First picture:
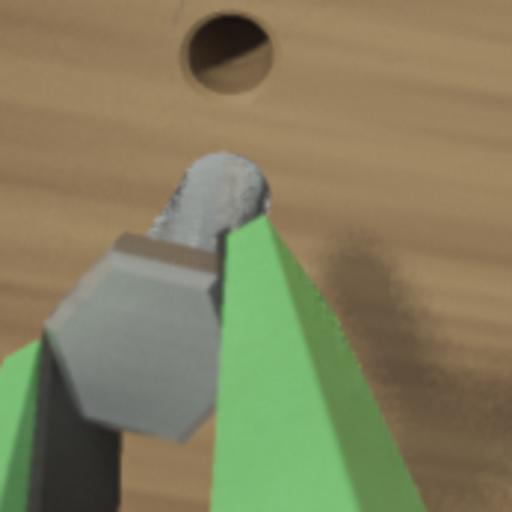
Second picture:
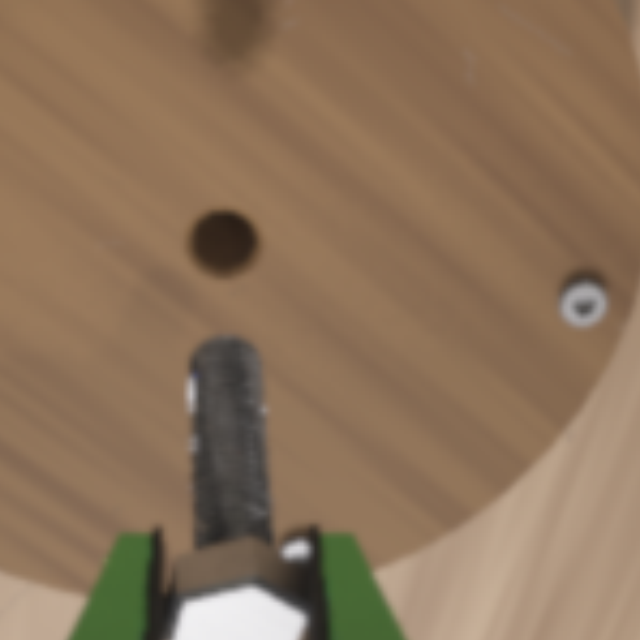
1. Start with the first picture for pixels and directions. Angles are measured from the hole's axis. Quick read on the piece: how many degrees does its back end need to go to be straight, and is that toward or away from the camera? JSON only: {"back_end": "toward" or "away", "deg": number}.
{"back_end": "away", "deg": 10}
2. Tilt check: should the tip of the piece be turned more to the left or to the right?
left
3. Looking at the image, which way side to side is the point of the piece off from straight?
Right
